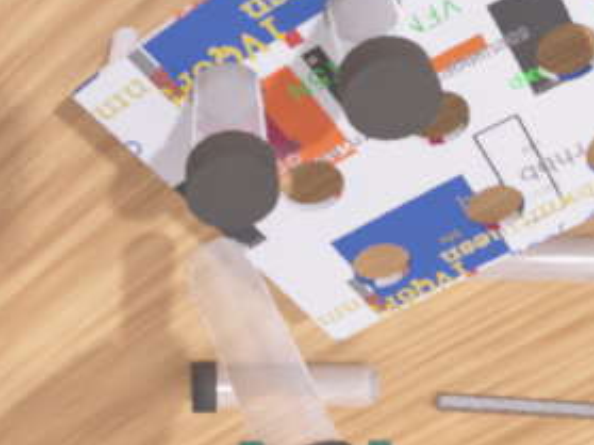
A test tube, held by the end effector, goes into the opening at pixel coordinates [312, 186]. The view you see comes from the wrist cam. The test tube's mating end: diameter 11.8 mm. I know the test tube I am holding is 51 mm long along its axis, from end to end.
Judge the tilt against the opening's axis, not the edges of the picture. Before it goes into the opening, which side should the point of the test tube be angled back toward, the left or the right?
It should be angled back toward the right.

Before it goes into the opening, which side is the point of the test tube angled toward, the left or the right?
It's angled toward the left.

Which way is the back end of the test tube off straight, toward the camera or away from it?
Away from the camera, by 3°.

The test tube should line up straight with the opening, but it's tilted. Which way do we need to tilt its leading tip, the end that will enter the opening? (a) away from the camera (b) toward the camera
a

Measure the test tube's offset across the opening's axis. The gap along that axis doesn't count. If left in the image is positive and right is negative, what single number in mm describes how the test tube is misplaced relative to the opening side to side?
+19 mm

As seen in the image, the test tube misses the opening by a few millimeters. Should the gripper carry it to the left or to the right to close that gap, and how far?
To the right, 19 mm

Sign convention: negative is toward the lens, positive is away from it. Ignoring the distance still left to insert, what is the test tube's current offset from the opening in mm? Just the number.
-2

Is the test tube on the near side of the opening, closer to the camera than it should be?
Yes
